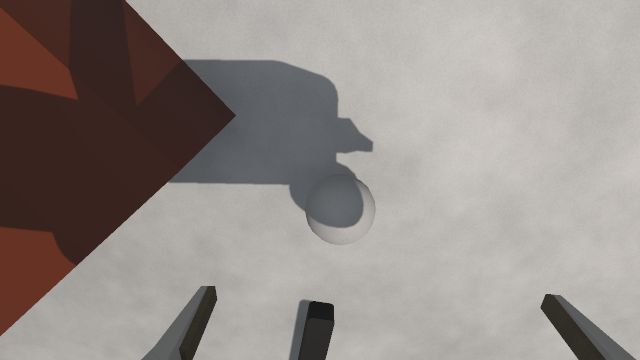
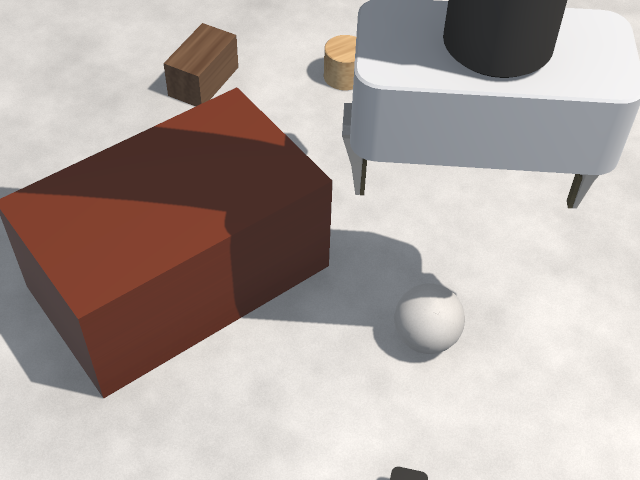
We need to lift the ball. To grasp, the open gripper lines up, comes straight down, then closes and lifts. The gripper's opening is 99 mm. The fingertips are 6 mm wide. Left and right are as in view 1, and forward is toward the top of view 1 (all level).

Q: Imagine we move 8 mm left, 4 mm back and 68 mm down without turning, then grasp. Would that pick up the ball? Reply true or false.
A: false

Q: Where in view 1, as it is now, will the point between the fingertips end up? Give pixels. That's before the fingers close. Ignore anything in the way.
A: [342, 200]

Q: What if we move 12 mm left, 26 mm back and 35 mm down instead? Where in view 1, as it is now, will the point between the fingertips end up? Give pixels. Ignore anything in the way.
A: [336, 279]

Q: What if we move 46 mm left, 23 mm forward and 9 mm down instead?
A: [227, 215]

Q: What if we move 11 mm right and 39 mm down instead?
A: [392, 225]

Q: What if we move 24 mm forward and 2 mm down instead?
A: [382, 226]
